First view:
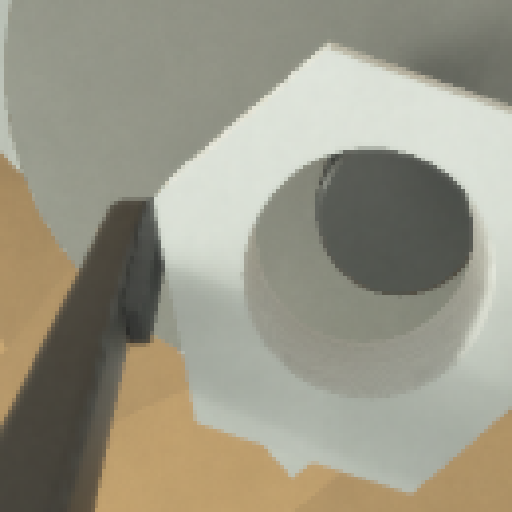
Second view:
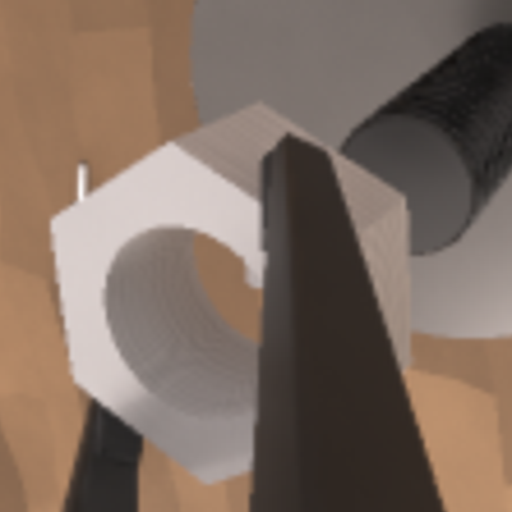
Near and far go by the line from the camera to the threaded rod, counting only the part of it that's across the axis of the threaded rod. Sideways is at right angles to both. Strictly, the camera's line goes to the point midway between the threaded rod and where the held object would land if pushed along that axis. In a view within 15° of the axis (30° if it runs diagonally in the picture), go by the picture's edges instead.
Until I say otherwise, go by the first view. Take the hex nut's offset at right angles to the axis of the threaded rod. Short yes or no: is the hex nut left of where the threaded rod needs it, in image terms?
Yes
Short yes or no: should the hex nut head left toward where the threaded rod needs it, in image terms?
No
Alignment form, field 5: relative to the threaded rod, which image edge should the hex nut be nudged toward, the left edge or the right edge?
Right edge
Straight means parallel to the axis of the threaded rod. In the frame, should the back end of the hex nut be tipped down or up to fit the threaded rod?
down
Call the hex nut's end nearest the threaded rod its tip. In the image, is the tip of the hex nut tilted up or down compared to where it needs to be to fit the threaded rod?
down
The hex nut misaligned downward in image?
No
